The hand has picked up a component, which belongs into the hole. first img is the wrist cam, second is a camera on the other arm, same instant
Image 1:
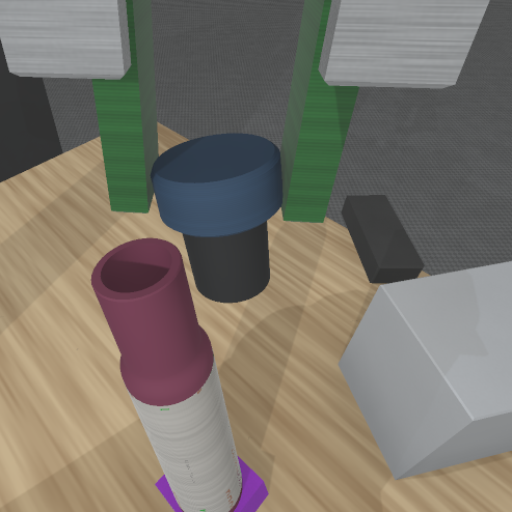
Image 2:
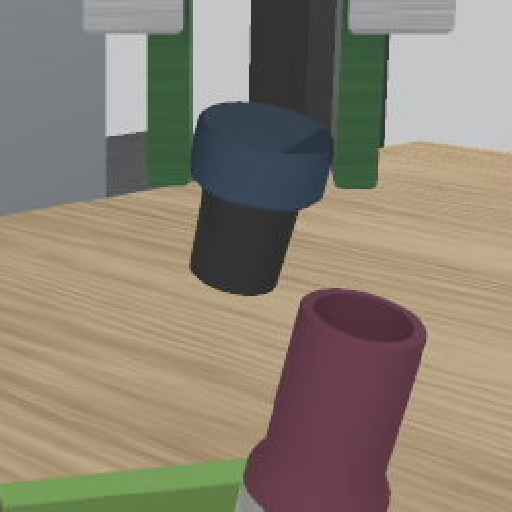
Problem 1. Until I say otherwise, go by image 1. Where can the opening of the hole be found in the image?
(136, 266)
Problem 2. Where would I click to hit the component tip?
(232, 276)
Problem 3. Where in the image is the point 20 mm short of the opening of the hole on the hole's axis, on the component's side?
(115, 204)
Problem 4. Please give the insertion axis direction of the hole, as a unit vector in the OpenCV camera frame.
[0.18, 0.84, 0.52]
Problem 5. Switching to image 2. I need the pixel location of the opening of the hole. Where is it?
(363, 317)
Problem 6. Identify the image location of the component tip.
(233, 272)
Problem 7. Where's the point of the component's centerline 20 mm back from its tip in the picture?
(254, 183)
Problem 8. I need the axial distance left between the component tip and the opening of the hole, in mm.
0.7 mm
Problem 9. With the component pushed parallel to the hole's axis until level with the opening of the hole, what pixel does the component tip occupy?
(232, 275)
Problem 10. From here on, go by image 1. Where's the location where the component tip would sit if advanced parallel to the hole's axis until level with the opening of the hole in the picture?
(232, 278)
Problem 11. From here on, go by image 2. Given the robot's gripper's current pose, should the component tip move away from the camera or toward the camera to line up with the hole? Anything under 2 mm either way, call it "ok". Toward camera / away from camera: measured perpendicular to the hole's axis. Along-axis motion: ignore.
Toward
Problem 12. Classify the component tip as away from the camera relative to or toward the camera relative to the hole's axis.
Away
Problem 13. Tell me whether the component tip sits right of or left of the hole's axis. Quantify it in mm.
Left, 26.7 mm
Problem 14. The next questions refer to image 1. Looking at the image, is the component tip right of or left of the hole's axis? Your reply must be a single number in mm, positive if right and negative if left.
23.0
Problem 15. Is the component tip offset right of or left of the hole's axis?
Right
